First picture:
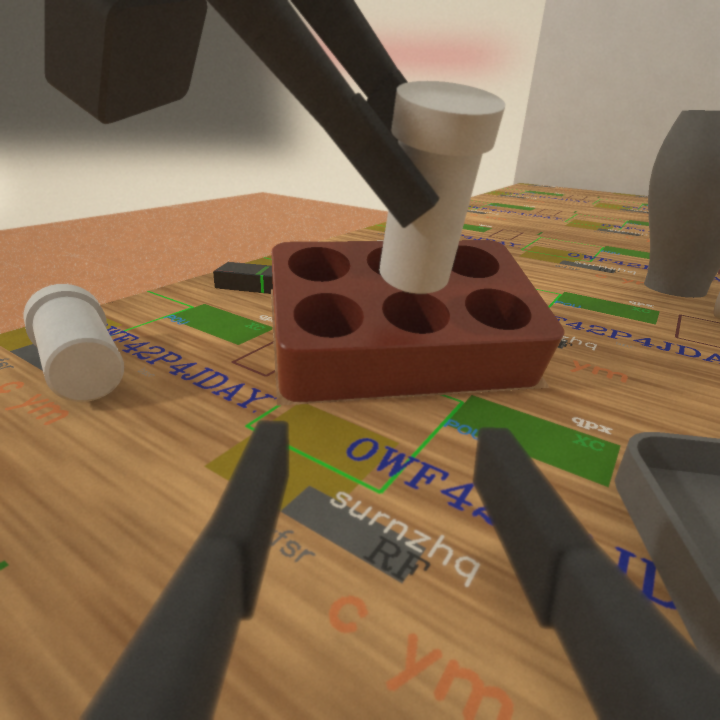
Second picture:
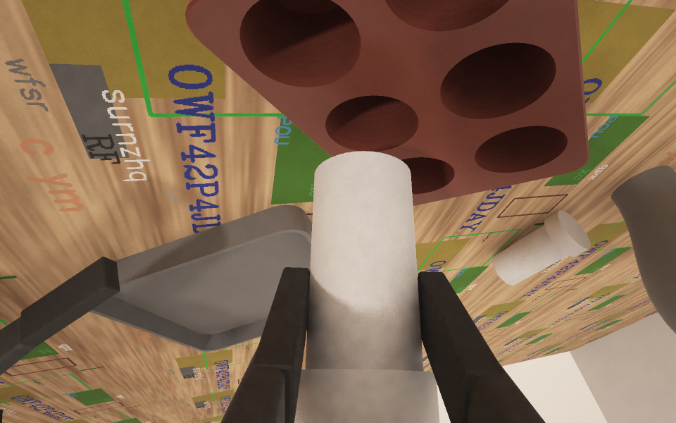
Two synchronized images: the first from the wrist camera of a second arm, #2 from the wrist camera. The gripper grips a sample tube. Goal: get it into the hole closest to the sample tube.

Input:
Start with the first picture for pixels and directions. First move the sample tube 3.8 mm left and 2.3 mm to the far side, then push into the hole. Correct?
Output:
Not yet. That move goes the wrong way. Move the sample tube 3.8 mm right and 2.3 mm to the far side. Then guide it straight in.
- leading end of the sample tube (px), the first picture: (413, 274)
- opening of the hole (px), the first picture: (416, 311)
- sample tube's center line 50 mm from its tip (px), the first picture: (442, 136)
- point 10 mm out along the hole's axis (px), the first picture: (420, 291)
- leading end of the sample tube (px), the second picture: (362, 174)
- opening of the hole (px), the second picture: (371, 126)
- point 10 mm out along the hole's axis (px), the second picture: (371, 155)
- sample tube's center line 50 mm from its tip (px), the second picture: (363, 371)
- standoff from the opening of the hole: 18.2 mm
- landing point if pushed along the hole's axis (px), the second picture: (362, 119)
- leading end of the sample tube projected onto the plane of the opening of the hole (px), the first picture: (406, 312)
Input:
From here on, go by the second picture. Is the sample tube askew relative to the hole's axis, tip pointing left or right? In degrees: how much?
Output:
0°
